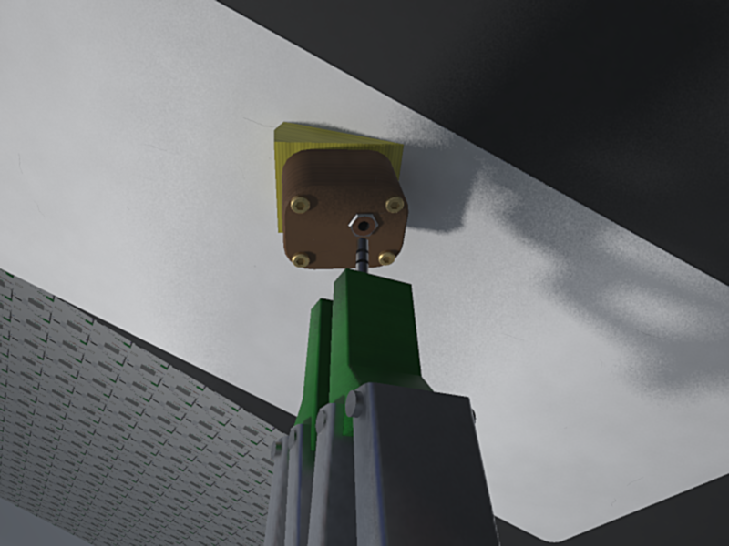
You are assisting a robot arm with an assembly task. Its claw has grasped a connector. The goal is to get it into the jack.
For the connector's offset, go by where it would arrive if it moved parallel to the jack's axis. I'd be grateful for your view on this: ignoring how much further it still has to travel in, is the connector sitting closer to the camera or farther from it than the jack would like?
closer

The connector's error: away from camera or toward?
Toward the camera.

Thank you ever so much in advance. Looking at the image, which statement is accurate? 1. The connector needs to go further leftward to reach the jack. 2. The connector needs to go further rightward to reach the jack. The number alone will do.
2

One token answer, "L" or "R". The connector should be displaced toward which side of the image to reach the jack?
R

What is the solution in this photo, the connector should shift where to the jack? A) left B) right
B

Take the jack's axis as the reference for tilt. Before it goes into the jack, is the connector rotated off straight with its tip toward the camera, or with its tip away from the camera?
It's rotated with its tip toward the camera.

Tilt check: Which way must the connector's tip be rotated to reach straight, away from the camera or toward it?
The tip must be rotated 17° away from the camera.

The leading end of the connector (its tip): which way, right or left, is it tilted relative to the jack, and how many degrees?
Right, 11°

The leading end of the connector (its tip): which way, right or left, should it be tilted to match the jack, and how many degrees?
Left, 11°

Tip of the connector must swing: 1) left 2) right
1
